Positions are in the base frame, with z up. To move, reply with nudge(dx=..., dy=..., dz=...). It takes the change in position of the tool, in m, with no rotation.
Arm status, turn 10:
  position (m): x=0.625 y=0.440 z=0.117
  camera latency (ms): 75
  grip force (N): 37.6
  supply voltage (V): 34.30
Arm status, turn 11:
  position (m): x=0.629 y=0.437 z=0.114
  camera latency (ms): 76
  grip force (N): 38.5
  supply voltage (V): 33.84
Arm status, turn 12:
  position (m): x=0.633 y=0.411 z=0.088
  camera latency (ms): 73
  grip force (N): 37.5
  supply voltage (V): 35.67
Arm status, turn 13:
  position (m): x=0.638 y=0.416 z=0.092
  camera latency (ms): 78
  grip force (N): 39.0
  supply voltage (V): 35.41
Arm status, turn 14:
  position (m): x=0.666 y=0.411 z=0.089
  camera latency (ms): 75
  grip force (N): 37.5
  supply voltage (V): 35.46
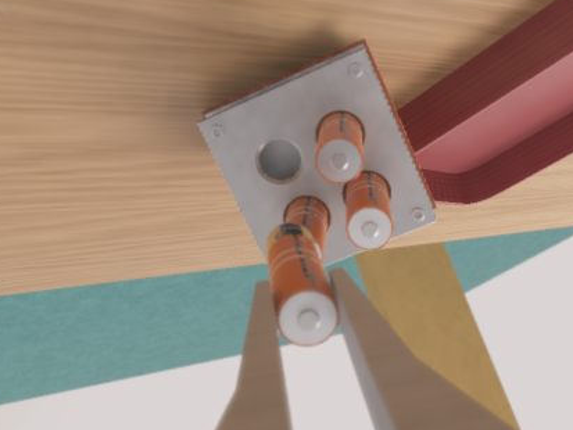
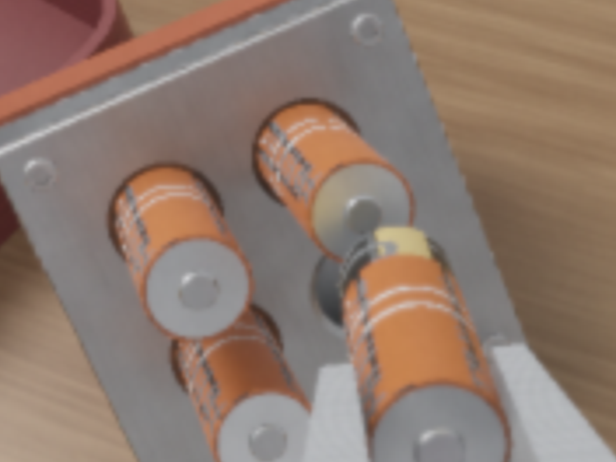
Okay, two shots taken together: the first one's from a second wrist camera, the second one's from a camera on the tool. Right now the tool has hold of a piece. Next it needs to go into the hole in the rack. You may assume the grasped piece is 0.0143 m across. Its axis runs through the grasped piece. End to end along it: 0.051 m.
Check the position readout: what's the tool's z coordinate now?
0.089
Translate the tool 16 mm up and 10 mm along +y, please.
nudge(dx=0.000, dy=0.010, dz=0.016)
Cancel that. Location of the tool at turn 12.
x=0.633 y=0.411 z=0.088
